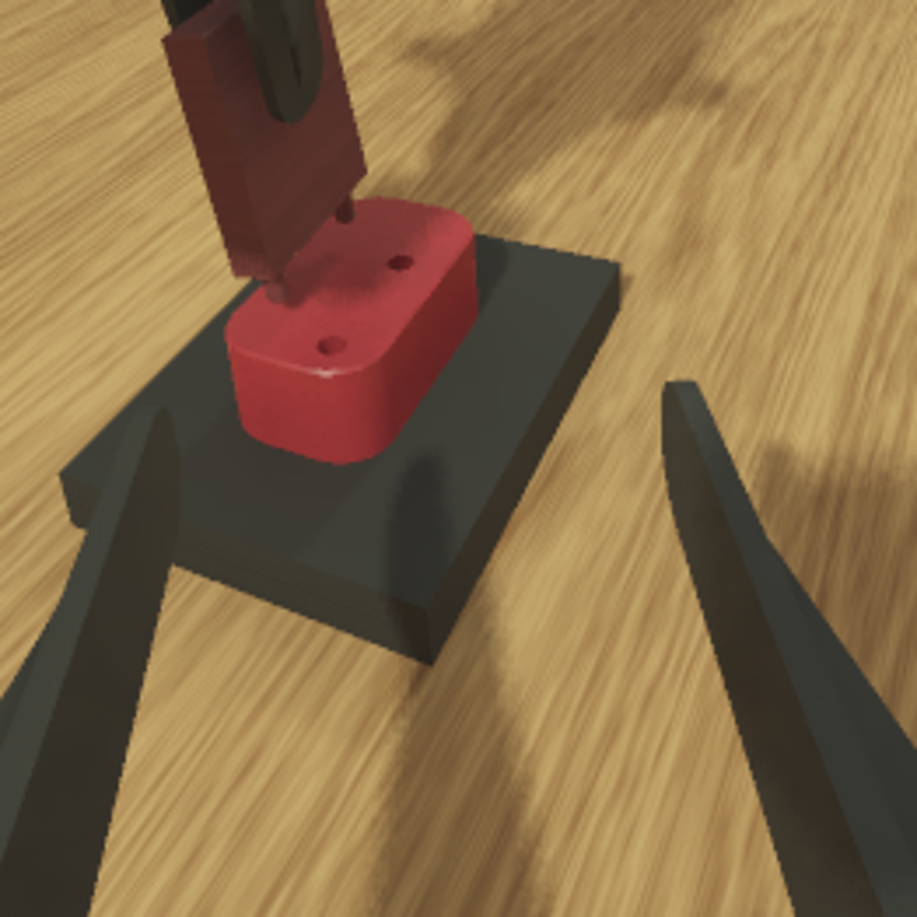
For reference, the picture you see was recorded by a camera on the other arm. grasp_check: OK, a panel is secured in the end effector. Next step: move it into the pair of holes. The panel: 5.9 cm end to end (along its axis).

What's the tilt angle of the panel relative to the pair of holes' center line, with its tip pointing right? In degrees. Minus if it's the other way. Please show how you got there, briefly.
Tip at (314, 257)
20 mm back along its center line: (291, 173)
If it were straight, that would be at (303, 173)
The difference has a component of 11.9 px left
At about 4.98 px/mm, that's 11.9 / 4.98 = 2.4 mm
Its tail end leans asin(2.4 / 20) = 7° that way, so its tip points right
Final answer: +7
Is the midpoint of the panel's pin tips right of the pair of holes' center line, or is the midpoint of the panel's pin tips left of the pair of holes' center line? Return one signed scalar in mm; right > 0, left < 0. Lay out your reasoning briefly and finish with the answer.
Tip at (314, 257), pair of holes at (368, 302)
Gap along the axis ≈ 5.1 mm
Pushed straight in, it lands at (317, 277)
Its miss has a component of 47.4 px left
Scale that way ≈ 4.86 px/mm
Offset = 47.4 / 4.86 = 9.8 mm
Final answer: -9.8
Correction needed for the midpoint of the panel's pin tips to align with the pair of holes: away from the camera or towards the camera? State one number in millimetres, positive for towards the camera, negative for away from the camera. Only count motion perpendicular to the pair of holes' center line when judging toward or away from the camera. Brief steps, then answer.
Tip at (314, 257), pair of holes at (368, 302)
Gap along the axis ≈ 5.1 mm
Pushed straight in, it lands at (317, 277)
Its miss has a component of 30.9 px away from the camera
Scale that way ≈ 2.81 px/mm
Offset = 30.9 / 2.81 = 11.0 mm
Final answer: +11.0
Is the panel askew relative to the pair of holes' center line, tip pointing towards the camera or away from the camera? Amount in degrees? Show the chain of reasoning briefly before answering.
Tip at (314, 257)
20 mm back along its center line: (291, 173)
If it were straight, that would be at (303, 173)
The difference has a component of 2.4 px away from the camera
At about 2.42 px/mm, that's 2.4 / 2.42 = 1.0 mm
Its tail end leans asin(1.0 / 20) = 3° that way, so its tip points towards the camera
Final answer: towards, 3°
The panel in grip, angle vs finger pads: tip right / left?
right
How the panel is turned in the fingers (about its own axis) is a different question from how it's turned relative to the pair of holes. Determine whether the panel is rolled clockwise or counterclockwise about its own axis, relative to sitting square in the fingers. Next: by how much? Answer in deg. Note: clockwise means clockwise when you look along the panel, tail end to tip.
0°
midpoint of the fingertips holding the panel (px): (265, 100)
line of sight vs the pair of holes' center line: 54°
